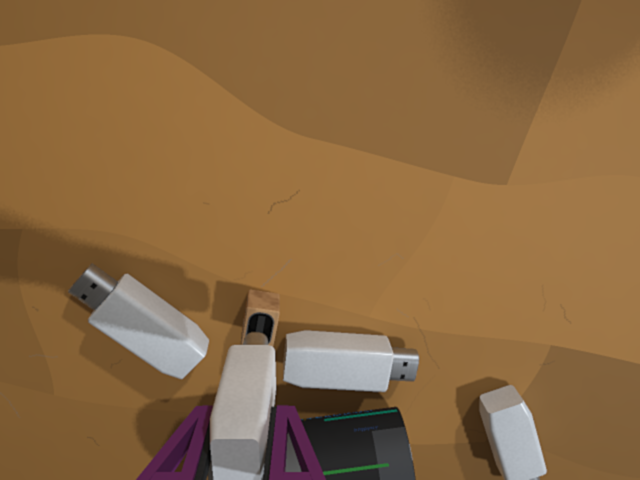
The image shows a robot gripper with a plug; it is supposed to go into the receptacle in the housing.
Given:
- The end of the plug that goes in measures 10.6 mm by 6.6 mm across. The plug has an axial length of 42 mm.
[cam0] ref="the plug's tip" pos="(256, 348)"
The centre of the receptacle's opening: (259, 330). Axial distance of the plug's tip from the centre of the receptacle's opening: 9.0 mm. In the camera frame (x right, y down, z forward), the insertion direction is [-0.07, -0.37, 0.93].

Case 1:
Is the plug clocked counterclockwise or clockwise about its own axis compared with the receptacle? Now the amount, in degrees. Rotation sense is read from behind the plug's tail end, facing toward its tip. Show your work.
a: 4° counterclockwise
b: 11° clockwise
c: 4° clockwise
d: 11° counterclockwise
Across its tip, its midline runs from (244, 348) to (268, 348)
Matched to the receptacle, that would run from (244, 346) to (268, 350)
So it's rolled about 11° counterclockwise
Answer: d

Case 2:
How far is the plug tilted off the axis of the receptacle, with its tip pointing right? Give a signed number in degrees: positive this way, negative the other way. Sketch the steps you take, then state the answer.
Tip at (256, 348)
30 mm back along its center line: (243, 422)
If it were straight, that would be at (251, 420)
The difference has a component of 8.5 px left
At about 4.43 px/mm, that's 8.5 / 4.43 = 1.9 mm
Its tail end leans asin(1.9 / 30) = 4° that way, so its tip points right
Answer: +4

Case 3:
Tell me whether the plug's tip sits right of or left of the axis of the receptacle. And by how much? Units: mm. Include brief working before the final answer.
Tip at (256, 348), receptacle at (259, 330)
Gap along the axis ≈ 9.0 mm
Pushed straight in, it lands at (257, 331)
Its miss has a component of 2.2 px left
Scale that way ≈ 3.41 px/mm
Offset = 2.2 / 3.41 = 0.6 mm
Answer: Left, 0.6 mm
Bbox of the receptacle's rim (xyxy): [246, 313, 273, 346]
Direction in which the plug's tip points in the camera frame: [0.00, -0.38, 0.92]
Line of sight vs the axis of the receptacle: 31°
